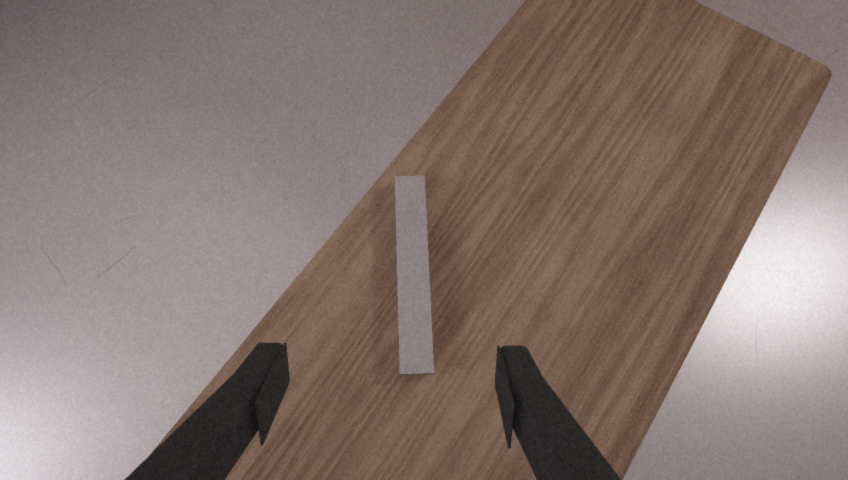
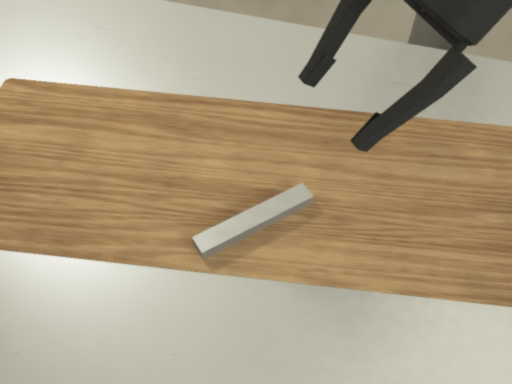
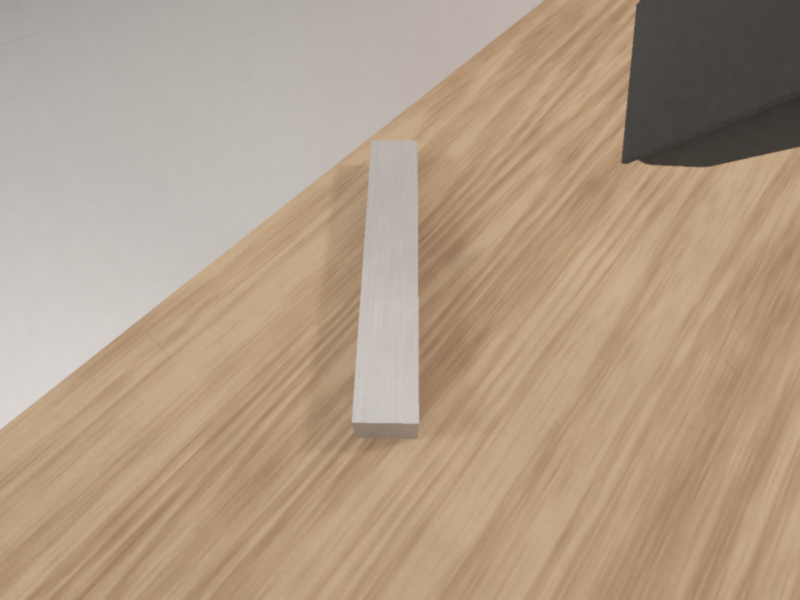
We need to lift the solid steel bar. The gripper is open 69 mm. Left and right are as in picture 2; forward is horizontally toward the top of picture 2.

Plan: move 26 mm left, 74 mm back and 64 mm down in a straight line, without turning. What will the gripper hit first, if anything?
Nothing
